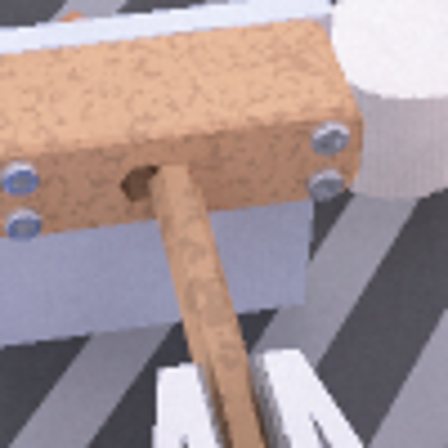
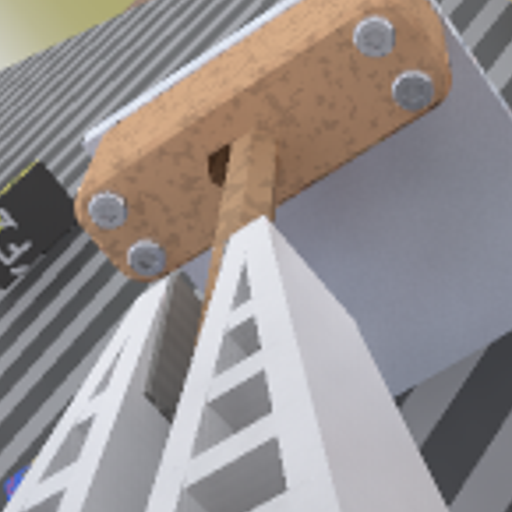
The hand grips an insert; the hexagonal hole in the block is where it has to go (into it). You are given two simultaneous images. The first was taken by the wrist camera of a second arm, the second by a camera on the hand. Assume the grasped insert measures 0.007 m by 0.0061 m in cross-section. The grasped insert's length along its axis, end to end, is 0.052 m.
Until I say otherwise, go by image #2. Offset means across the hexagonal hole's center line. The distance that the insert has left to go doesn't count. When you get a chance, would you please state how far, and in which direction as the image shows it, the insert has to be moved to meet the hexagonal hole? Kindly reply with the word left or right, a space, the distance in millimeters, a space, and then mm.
left 3 mm
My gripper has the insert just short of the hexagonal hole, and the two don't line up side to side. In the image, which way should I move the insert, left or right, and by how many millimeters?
Left, 3 mm
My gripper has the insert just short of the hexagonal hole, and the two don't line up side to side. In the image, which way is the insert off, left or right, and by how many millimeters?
Right, 3 mm
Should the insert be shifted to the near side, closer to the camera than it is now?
No
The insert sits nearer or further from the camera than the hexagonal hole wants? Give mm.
Nearer, 3 mm.
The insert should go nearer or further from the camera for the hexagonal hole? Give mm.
Further, 3 mm.
